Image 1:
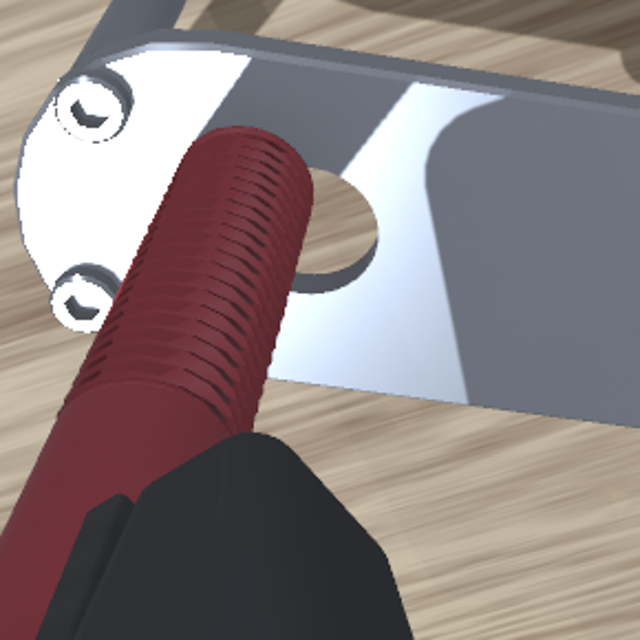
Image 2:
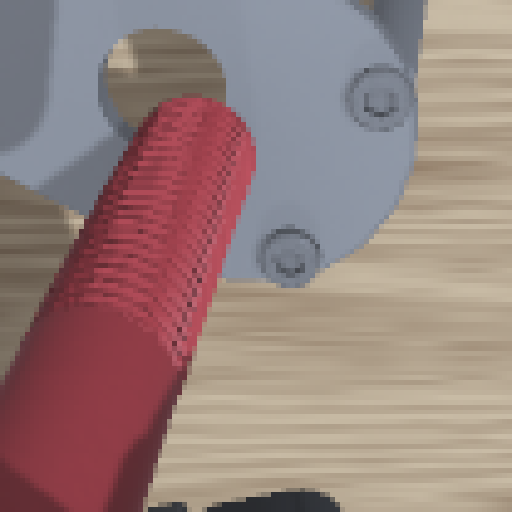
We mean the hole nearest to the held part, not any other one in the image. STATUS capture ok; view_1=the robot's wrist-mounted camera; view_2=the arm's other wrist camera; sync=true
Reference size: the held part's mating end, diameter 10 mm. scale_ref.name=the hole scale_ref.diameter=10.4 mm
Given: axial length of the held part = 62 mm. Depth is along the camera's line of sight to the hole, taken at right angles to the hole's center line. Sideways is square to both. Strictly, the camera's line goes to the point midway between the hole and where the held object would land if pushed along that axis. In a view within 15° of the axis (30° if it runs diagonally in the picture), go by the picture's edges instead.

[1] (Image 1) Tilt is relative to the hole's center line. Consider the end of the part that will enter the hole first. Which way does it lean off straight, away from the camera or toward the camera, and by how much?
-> Away from the camera, 2°
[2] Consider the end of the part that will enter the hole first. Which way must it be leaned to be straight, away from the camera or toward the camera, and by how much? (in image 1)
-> Toward the camera, 2°
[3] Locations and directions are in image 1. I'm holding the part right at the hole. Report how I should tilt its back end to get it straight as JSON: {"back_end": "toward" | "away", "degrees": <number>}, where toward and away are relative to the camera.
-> {"back_end": "away", "degrees": 2}
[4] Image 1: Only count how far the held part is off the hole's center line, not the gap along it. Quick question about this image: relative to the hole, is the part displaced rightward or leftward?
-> It's displaced leftward.
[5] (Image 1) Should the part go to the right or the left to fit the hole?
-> It should go to the right.
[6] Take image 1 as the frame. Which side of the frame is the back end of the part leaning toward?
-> Left
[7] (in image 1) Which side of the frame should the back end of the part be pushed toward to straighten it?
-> Right
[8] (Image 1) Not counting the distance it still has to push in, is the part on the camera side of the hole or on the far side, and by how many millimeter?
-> On the camera side, 2.5 mm.
